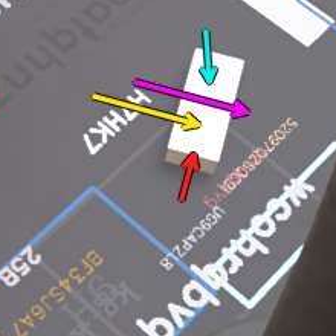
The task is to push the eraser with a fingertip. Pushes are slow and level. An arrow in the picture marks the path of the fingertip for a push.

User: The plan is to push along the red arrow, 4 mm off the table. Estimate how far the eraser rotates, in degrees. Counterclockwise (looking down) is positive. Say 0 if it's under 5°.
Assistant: 0
